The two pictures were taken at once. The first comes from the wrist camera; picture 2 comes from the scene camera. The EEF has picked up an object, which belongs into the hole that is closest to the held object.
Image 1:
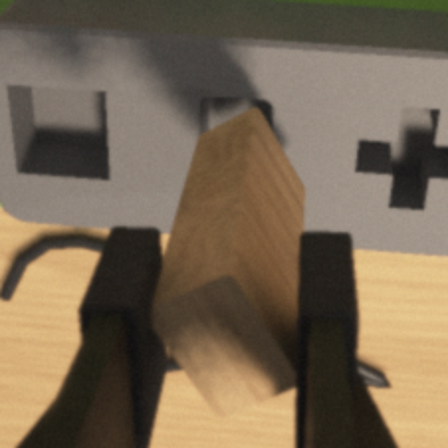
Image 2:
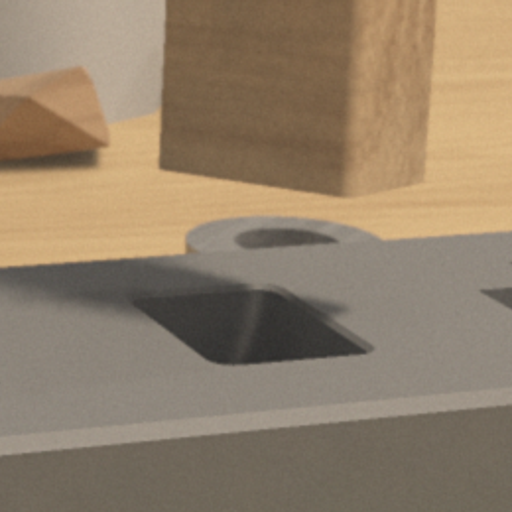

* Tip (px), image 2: (291, 175)
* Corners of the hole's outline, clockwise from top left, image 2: (124, 294), (271, 283), (376, 351), (219, 365)
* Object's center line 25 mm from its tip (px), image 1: (242, 228)
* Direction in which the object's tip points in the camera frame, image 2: [-0.04, 0.96, 0.27]
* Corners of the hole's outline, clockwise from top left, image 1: (199, 96), (272, 101), (267, 194), (198, 189)
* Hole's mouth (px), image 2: (246, 322)
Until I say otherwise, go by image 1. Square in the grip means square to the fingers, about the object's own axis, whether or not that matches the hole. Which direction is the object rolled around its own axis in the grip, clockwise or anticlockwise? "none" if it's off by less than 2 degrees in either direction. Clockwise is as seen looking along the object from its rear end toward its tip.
Anticlockwise
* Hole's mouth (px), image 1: (234, 146)
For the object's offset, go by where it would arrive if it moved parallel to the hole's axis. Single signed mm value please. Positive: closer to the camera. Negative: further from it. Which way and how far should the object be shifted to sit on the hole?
-3.1
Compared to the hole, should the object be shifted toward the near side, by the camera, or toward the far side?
Toward the far side, 3.1 mm.
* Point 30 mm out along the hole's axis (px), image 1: (214, 229)
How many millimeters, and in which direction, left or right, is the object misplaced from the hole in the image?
3.9 mm, right
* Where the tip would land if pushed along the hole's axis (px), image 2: (282, 309)
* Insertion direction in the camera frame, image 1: [0.10, -0.55, 0.83]
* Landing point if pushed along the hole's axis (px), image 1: (257, 136)
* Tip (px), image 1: (251, 164)
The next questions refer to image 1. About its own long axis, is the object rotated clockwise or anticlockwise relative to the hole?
Anticlockwise
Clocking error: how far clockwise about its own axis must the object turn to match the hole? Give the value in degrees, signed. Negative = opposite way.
+32
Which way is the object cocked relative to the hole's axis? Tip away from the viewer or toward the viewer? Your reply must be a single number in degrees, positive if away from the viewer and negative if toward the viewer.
+5
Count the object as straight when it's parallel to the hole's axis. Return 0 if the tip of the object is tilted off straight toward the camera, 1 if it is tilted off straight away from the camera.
1
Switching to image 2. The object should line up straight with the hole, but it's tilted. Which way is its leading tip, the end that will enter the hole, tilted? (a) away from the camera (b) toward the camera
b
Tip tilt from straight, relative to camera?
5° toward the camera.
